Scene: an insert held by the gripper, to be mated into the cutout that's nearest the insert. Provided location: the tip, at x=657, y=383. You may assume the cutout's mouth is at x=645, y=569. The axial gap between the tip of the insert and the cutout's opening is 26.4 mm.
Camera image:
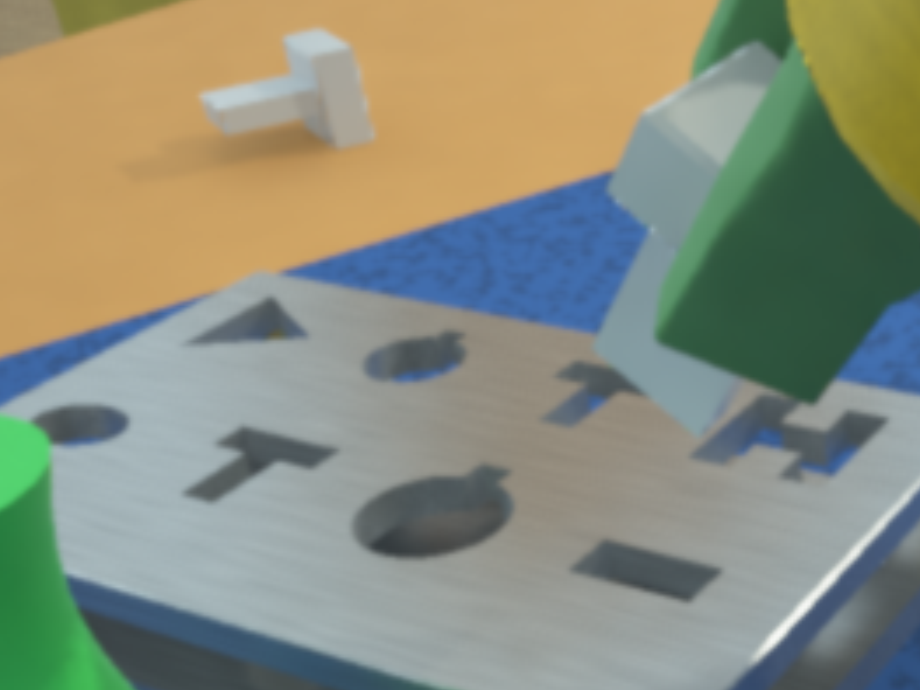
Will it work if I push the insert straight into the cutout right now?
No. Tilt the insert's top 26° to the left and 23° further from the camera, pivoting on its tip. Shift the insert 4.9 mm to the left and 1.4 mm nearer to the camera. Then push it straight in.
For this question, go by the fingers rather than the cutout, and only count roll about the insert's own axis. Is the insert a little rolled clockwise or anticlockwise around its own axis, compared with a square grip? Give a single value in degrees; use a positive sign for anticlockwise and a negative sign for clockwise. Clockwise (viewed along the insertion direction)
-28
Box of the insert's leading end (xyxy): [590, 327, 723, 440]
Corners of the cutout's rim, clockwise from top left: x=567, y=570, x=604, y=539, x=724, y=569, x=689, y=602
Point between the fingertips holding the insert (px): x=751, y=221
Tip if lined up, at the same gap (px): x=620, y=392
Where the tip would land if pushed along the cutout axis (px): x=679, y=560
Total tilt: 34°
